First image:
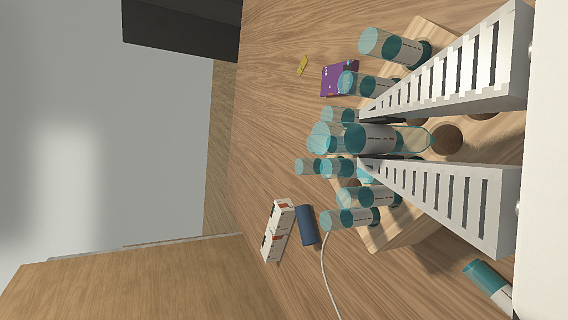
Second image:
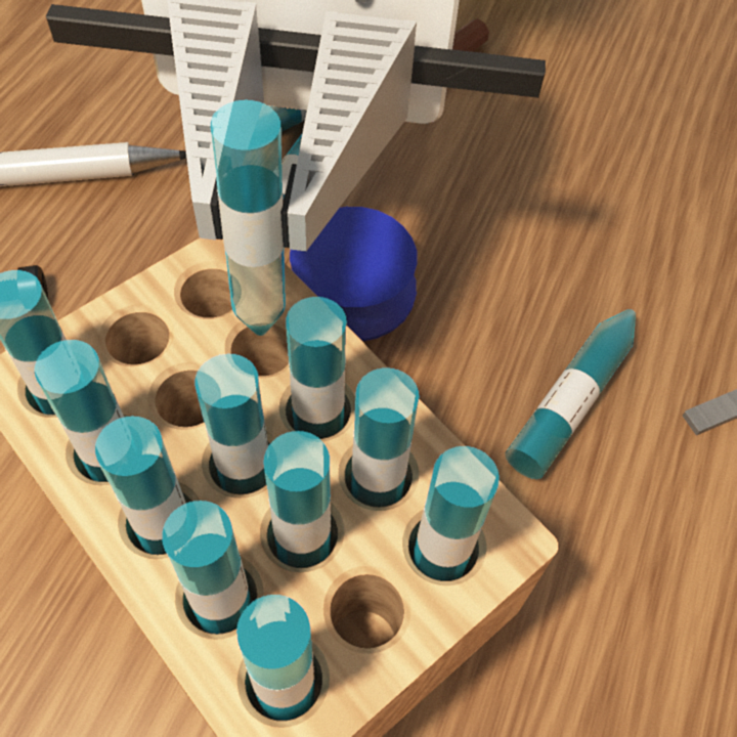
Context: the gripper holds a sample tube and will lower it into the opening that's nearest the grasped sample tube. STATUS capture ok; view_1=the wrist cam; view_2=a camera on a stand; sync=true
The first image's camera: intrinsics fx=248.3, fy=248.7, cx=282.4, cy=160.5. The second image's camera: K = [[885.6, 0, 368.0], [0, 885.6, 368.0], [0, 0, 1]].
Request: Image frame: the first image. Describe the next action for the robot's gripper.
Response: It's lined up and straight, so guide it straight in.
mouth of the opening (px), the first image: (443, 140)
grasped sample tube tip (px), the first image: (431, 140)
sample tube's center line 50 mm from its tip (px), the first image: (365, 138)
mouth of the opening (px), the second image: (262, 346)
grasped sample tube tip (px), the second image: (260, 330)
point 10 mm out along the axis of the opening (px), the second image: (259, 326)
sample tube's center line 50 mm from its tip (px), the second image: (251, 209)
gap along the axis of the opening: 9.5 mm
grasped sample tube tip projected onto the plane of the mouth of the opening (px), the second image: (262, 348)
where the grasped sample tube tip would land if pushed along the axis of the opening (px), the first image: (442, 140)
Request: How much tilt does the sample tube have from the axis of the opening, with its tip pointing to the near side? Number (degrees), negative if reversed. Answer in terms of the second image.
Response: 0
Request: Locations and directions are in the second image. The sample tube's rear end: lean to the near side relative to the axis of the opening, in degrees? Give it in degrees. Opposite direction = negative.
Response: 0
